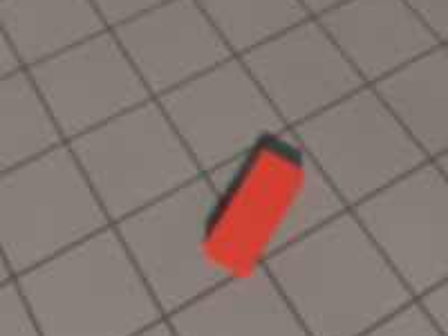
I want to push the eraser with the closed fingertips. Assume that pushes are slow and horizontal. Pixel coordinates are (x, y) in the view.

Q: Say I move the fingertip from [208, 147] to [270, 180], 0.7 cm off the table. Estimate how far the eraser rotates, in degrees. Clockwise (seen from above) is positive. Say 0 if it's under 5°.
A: 33
